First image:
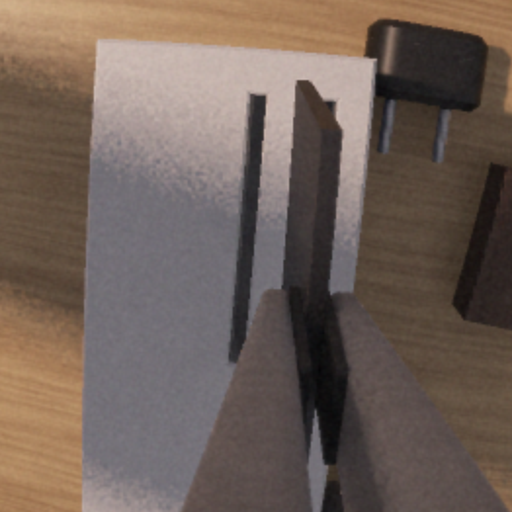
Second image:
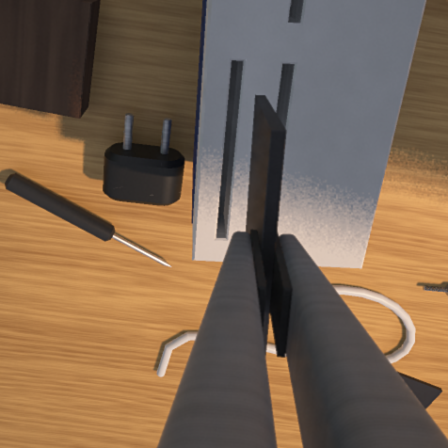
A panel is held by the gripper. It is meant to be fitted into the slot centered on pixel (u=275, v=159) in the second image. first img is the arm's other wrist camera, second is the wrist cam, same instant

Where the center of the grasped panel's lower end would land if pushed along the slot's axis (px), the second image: (245,170)
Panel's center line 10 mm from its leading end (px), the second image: (254,214)
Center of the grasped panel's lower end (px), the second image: (252,202)
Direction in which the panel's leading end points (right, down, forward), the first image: [0.05, -0.29, 0.96]
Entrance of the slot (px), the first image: (247,234)
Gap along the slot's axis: 22.7 mm
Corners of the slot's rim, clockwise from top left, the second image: (282,63), (295,64), (269,241), (259,241)
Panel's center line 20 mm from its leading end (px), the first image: (298,280)

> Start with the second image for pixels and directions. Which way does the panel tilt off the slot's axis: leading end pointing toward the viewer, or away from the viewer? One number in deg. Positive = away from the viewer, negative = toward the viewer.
+8

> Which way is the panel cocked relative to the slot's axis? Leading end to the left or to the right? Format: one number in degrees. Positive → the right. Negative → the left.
+1

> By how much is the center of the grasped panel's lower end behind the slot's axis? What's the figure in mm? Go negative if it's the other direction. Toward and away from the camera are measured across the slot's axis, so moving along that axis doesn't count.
+0.6

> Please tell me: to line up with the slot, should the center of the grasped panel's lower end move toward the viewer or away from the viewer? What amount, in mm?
0.6 mm toward
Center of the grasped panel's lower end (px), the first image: (292,240)
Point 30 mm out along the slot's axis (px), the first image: (237,267)
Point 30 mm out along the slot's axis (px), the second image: (292,201)
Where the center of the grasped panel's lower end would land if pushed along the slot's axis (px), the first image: (291,219)

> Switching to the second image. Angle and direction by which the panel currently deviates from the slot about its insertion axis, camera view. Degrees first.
2° counterclockwise

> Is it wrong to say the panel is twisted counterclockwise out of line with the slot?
No
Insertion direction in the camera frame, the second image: [0.00, -0.41, 0.91]
